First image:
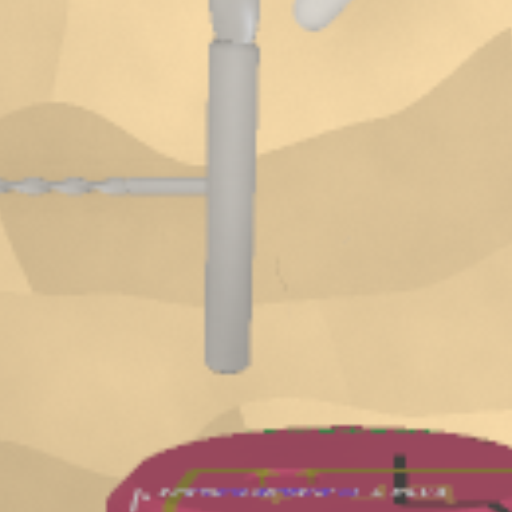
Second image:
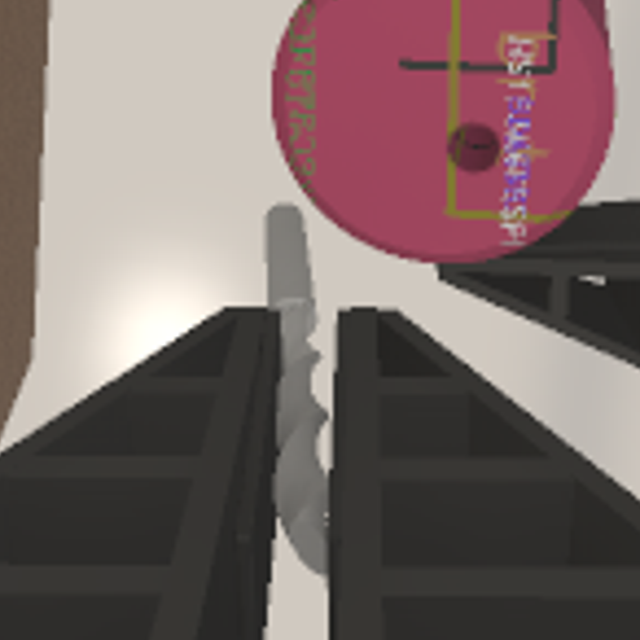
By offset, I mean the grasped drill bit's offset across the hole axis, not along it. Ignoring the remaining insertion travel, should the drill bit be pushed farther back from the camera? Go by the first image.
No.
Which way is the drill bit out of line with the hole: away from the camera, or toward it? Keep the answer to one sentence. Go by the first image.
It is out of line away from the camera.
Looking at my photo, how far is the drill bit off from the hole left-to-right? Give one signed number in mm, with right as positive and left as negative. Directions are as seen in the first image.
-4.9 mm
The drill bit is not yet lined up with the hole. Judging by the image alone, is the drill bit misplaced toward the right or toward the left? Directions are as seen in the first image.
Toward the left
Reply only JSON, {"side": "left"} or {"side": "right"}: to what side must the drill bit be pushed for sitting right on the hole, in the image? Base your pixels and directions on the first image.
{"side": "right"}
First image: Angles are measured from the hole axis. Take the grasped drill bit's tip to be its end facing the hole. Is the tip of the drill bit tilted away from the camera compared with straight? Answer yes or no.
yes
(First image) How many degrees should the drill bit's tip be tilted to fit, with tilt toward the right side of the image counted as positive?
3°
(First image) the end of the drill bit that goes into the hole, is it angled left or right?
left
